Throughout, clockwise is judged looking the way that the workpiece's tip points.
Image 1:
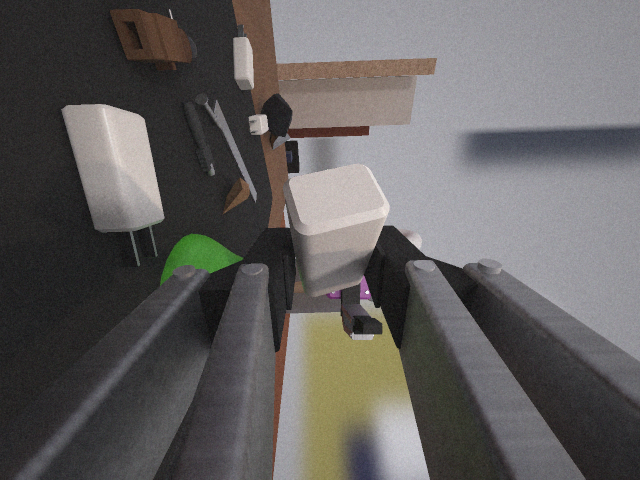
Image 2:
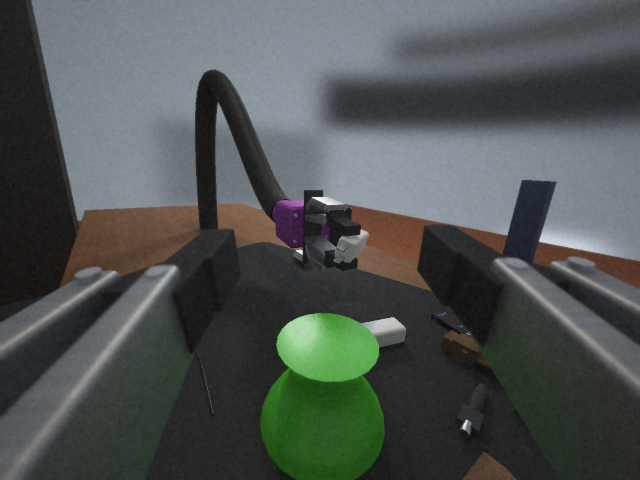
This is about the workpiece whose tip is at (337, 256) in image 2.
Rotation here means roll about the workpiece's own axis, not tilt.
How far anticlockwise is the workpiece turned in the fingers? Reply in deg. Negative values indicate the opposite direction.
15
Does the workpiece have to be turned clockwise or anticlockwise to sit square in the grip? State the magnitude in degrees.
Clockwise, 15°
